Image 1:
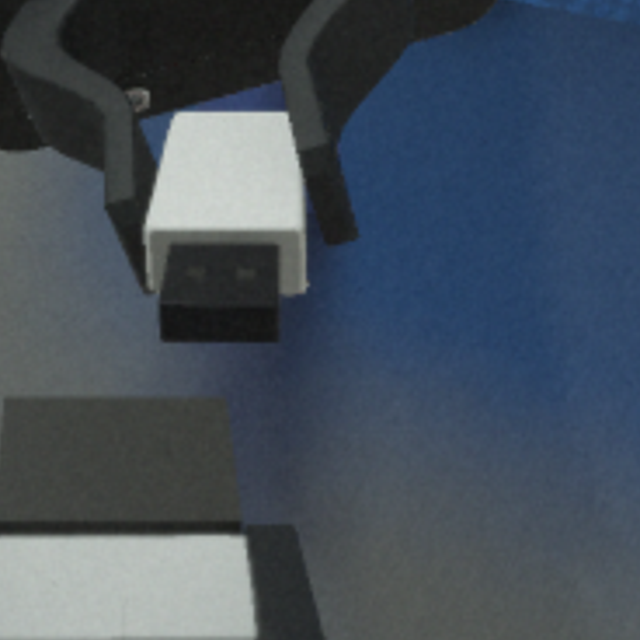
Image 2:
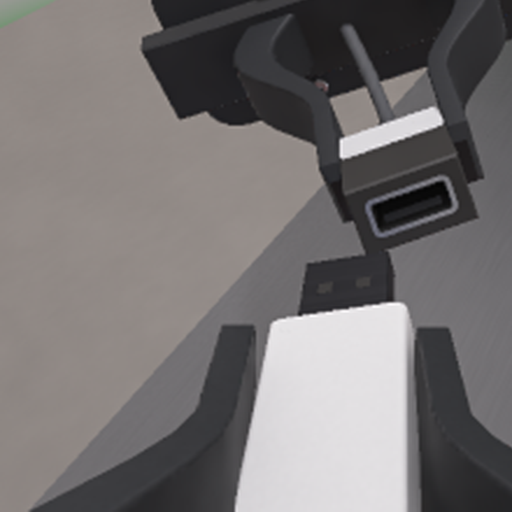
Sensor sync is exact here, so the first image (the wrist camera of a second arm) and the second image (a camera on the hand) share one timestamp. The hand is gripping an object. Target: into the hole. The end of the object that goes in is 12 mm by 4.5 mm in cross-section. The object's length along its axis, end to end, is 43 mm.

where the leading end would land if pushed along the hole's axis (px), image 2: (346, 221)
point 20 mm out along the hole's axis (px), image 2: (429, 274)
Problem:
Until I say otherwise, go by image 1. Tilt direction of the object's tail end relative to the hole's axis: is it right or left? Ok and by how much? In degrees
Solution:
right, 8°
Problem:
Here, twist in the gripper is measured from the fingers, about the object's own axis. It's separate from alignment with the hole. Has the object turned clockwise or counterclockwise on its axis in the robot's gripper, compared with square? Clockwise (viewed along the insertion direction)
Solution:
counterclockwise
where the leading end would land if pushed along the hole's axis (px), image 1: (232, 434)
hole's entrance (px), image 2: (411, 206)
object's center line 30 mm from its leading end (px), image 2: (332, 468)
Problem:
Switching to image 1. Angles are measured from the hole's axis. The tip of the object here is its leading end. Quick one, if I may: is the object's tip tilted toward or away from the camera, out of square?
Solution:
Toward
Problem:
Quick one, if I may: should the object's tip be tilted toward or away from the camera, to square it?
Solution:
Away
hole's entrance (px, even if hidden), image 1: (113, 445)
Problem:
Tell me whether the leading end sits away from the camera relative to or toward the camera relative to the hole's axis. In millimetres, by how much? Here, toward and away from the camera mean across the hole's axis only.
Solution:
toward, 0.2 mm
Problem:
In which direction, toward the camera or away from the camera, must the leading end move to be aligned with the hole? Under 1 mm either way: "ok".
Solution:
ok
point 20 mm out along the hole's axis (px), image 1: (112, 293)
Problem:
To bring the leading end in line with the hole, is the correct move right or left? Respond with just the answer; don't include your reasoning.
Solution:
left
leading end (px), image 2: (350, 268)
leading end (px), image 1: (218, 323)
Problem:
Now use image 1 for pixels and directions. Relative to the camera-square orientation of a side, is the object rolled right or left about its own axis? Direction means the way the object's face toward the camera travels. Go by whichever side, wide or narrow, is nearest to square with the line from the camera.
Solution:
left
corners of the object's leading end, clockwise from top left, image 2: (305, 262), (388, 249), (395, 275), (313, 287)
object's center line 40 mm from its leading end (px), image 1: (236, 151)
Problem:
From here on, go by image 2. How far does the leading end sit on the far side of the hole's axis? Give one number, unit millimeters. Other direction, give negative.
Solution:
0.5
